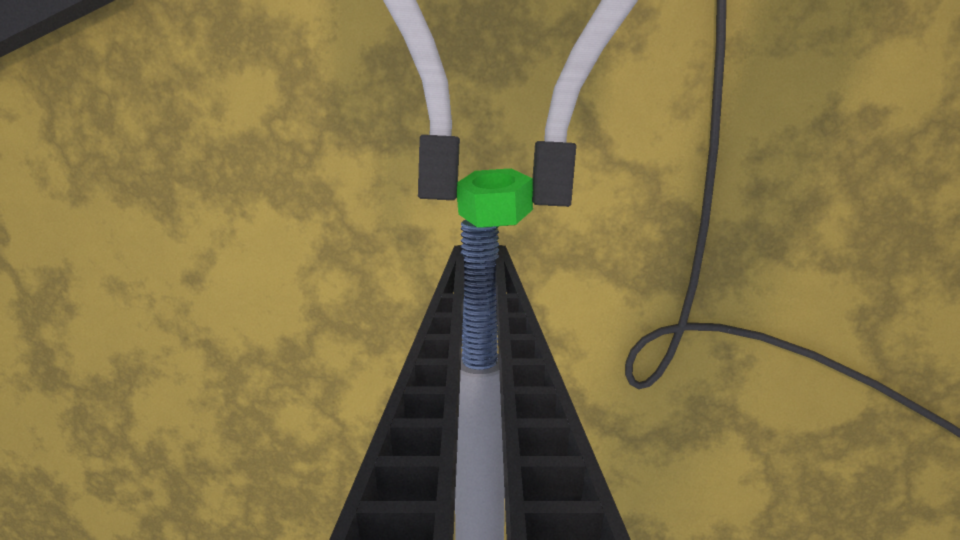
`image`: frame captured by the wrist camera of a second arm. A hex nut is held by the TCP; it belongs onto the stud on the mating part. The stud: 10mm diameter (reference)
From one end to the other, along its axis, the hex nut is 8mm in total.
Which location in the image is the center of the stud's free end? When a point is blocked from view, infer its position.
(479, 222)
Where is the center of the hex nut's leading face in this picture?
(495, 213)
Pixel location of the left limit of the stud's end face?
(460, 222)
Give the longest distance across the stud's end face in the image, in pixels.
38 px
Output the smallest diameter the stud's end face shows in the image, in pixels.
10 px
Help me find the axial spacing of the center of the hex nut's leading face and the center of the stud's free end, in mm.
2.9 mm
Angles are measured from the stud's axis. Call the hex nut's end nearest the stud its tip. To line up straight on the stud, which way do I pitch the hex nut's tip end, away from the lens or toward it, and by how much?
Toward the lens, 10°
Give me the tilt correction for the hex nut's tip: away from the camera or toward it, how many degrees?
Toward the camera, 10°
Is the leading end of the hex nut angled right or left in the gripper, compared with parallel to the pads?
right
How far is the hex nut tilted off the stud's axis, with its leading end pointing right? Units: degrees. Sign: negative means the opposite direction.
4
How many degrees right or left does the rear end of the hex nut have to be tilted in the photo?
4° right.
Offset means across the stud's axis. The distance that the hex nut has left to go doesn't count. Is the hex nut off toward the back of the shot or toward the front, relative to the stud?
Toward the front
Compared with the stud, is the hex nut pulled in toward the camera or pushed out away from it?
Pulled in
